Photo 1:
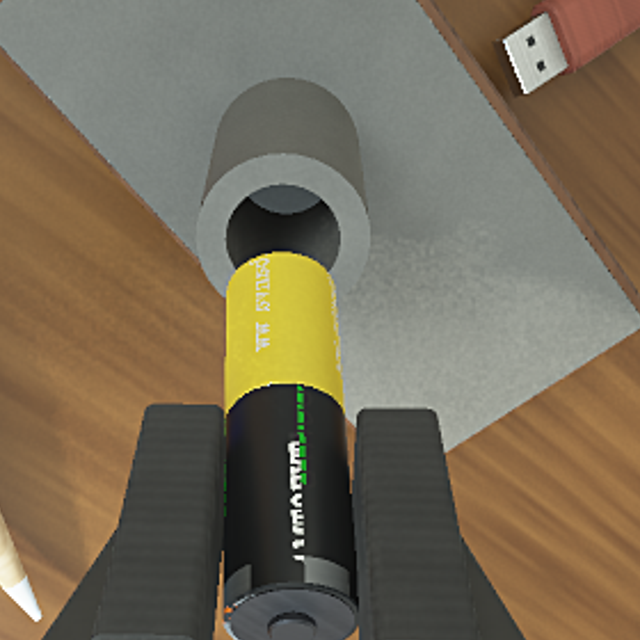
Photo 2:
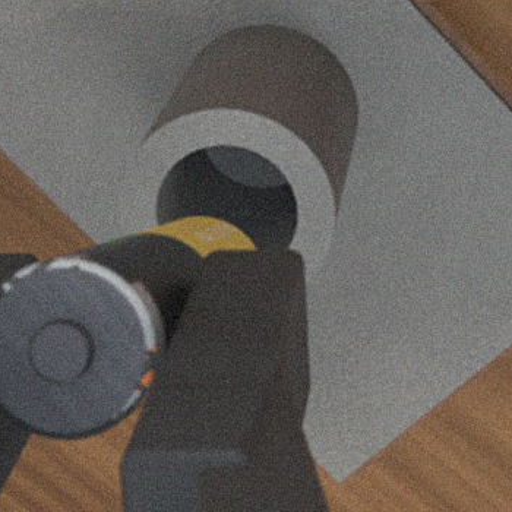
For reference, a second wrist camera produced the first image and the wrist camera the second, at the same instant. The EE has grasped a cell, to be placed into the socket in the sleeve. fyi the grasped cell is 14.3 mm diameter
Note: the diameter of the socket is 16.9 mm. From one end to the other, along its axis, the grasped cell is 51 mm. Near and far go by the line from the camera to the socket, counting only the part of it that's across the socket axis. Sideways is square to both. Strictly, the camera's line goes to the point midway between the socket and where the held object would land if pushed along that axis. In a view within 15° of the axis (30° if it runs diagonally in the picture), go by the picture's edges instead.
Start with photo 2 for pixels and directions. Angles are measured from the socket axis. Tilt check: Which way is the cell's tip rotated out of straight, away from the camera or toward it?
The tip is rotated 14° away from the camera.
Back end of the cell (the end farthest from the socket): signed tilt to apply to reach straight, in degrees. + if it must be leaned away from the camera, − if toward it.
14°
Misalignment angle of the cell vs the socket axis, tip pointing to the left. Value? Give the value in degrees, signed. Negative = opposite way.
-9
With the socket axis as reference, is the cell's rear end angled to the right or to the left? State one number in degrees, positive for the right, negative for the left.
-9
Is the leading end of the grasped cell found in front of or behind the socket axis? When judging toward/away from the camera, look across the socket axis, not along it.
behind
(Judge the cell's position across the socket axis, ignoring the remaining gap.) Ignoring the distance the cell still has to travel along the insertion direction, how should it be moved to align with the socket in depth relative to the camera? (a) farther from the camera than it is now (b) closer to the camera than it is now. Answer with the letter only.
b
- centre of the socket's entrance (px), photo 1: [283, 240]
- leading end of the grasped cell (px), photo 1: [280, 293]
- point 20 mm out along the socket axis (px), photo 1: [280, 299]
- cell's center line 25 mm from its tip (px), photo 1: [285, 437]
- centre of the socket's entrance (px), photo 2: [226, 212]
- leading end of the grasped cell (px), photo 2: [200, 282]
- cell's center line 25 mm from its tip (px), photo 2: [143, 311]
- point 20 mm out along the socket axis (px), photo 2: [199, 278]
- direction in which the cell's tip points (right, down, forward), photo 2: [0.08, 0.00, 1.00]
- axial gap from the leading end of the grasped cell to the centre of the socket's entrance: 19.5 mm
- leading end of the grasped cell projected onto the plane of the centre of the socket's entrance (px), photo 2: [227, 218]
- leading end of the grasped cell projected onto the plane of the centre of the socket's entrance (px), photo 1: [283, 235]
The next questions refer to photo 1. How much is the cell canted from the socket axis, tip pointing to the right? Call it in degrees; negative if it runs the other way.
-3
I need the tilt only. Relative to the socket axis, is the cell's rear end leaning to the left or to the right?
right
